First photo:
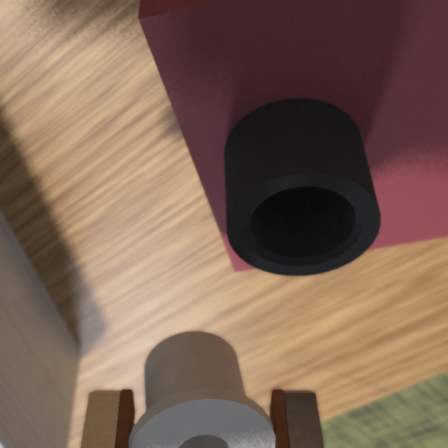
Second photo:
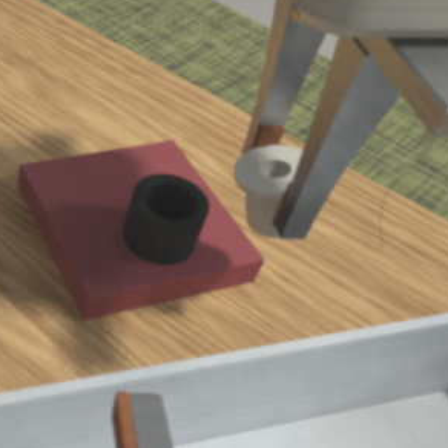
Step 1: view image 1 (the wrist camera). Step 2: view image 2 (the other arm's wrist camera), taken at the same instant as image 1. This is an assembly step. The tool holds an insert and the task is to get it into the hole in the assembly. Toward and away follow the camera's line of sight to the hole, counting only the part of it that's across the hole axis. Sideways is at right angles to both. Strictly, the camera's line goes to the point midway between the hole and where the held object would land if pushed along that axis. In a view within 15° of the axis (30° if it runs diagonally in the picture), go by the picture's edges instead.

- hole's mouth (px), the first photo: (303, 228)
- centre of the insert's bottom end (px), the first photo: (191, 368)
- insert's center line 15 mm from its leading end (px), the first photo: (201, 441)
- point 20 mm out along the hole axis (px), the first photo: (319, 346)
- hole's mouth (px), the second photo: (171, 199)
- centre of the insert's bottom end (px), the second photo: (275, 219)
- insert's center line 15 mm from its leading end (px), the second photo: (275, 176)
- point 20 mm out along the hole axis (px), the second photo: (188, 147)
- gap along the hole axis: 0.0093 m
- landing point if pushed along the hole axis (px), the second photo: (264, 242)
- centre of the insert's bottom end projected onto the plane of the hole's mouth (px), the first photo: (192, 320)
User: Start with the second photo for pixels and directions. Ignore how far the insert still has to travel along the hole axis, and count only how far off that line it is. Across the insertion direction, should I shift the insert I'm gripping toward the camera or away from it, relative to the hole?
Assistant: I should shift it away from the camera.
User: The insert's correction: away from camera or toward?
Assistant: Away from the camera.
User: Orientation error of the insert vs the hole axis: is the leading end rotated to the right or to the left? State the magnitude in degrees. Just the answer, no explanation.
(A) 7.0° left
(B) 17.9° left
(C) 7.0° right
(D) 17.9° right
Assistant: D
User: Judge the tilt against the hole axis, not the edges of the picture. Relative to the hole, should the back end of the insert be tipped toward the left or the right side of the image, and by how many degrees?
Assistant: Toward the right side, 17.9 degrees
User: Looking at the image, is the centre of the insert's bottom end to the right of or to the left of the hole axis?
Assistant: right
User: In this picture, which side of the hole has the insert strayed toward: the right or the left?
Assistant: It has strayed toward the right.
